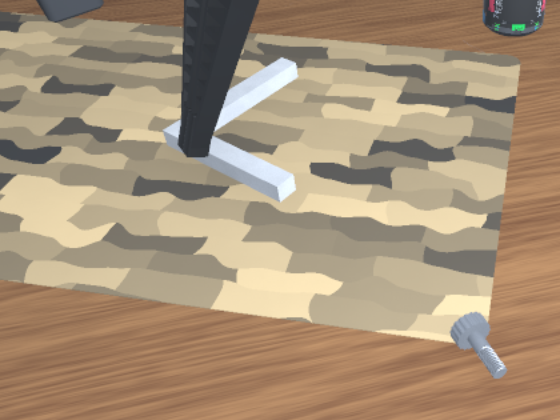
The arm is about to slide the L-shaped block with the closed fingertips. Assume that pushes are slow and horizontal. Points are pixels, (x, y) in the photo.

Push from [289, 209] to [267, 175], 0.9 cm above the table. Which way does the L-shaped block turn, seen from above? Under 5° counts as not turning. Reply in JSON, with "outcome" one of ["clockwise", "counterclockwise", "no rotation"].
{"outcome": "no rotation"}
